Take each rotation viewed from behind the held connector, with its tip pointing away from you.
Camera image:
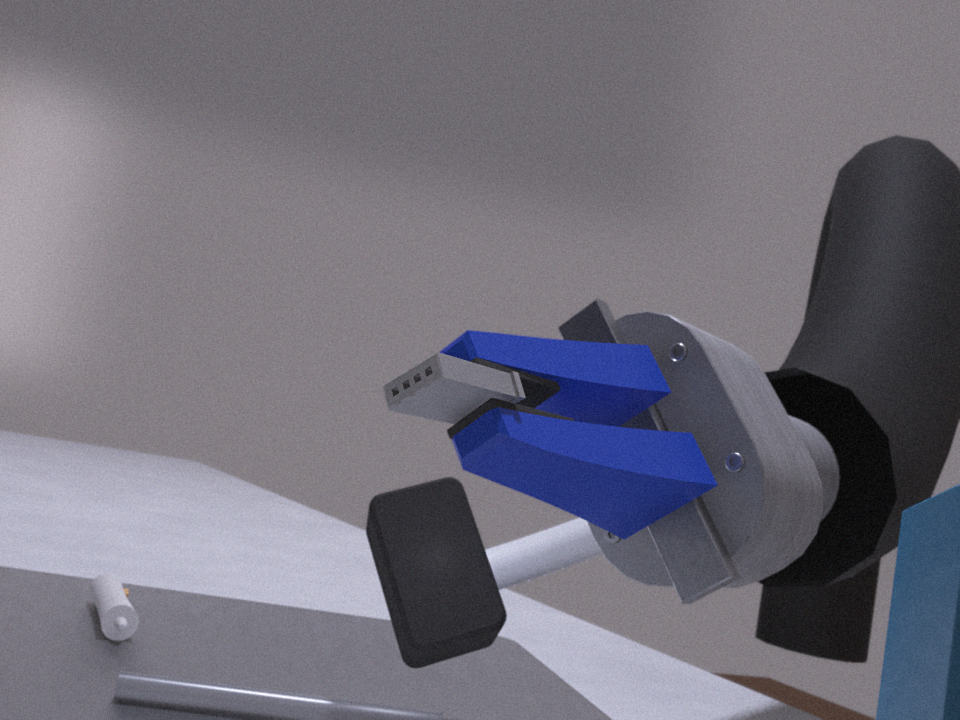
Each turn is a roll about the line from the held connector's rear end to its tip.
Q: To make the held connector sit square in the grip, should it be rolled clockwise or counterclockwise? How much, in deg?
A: 7 degrees clockwise
